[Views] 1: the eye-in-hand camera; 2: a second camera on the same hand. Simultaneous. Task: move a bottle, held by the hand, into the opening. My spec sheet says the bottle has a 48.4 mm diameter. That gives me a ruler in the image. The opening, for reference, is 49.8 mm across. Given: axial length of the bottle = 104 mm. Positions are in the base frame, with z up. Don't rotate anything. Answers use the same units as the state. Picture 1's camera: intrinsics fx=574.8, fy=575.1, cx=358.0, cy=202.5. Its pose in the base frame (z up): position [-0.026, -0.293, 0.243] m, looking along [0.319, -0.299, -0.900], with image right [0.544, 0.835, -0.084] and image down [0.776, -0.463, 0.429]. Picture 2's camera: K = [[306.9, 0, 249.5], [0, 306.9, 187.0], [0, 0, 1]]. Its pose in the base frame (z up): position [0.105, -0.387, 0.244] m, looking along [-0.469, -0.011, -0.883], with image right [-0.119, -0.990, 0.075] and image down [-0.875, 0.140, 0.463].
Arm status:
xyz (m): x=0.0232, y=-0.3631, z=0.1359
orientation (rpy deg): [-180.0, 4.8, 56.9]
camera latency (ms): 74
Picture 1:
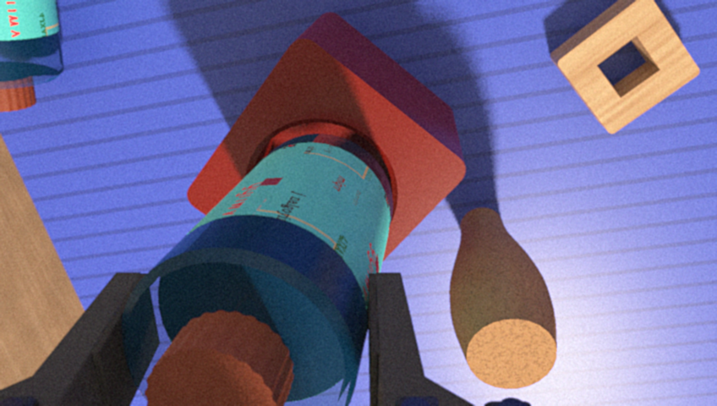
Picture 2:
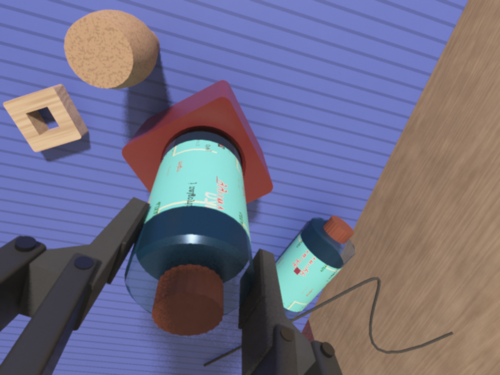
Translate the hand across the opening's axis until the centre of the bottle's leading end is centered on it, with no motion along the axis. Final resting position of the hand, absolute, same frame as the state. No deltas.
x=0.0213, y=-0.3634, z=0.1359
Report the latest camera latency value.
74 ms
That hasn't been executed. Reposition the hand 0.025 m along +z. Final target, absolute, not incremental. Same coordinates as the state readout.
x=0.0232, y=-0.3631, z=0.1609
